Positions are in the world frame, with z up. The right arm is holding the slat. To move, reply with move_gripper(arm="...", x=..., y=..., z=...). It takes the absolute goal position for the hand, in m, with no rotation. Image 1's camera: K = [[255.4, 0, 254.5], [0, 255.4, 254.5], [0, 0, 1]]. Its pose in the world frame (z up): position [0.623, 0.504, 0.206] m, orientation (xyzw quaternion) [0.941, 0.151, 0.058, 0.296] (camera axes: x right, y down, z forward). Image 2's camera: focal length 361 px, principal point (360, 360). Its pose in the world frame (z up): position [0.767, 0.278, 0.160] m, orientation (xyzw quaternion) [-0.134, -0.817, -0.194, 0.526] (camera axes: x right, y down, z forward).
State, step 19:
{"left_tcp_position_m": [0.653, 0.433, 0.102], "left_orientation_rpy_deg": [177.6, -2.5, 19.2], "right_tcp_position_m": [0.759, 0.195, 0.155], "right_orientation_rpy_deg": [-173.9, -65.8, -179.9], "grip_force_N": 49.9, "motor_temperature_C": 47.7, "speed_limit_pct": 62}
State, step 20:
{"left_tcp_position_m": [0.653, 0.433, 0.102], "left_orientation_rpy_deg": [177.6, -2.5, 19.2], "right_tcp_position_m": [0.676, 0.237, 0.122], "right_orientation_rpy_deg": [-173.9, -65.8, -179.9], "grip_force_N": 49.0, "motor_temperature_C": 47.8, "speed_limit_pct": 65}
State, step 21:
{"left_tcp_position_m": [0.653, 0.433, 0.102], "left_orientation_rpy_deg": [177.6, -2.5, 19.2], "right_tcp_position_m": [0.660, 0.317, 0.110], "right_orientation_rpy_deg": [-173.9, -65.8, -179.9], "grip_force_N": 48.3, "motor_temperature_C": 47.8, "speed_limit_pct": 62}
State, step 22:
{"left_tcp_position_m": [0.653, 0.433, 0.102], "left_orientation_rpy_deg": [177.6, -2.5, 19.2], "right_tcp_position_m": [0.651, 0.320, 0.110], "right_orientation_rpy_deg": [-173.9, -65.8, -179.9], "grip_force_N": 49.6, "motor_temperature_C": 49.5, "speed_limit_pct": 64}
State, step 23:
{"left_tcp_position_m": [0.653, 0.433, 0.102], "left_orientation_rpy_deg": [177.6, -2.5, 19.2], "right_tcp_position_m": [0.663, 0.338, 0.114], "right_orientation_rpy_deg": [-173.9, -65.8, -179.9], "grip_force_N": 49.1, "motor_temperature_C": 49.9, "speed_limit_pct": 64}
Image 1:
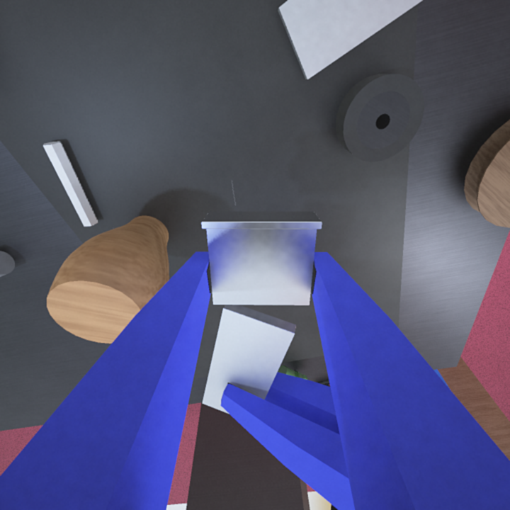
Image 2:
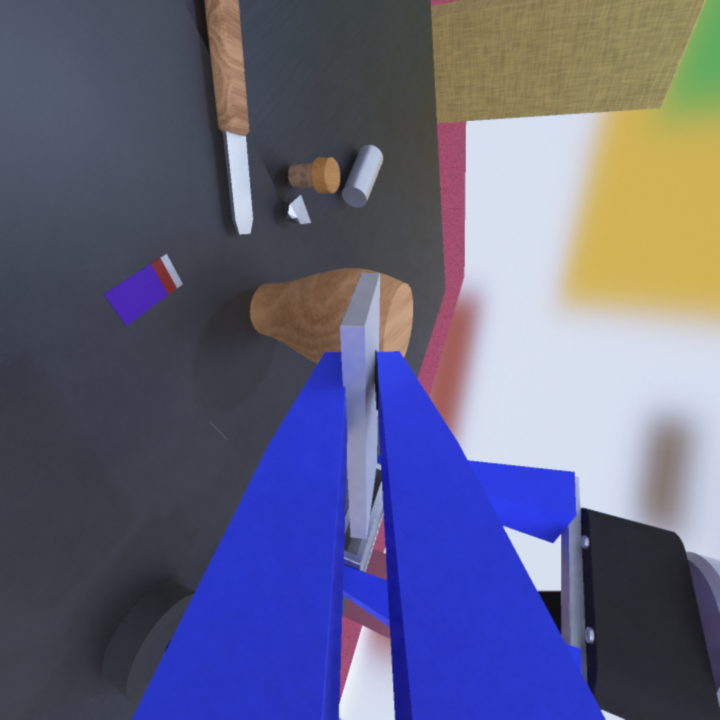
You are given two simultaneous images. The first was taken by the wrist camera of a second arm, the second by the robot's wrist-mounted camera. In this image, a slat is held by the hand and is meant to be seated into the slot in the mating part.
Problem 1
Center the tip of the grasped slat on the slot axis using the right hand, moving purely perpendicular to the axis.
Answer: move_gripper(arm="right", x=0.664, y=0.338, z=0.114)
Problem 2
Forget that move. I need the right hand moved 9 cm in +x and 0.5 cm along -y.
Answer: move_gripper(arm="right", x=0.753, y=0.333, z=0.114)
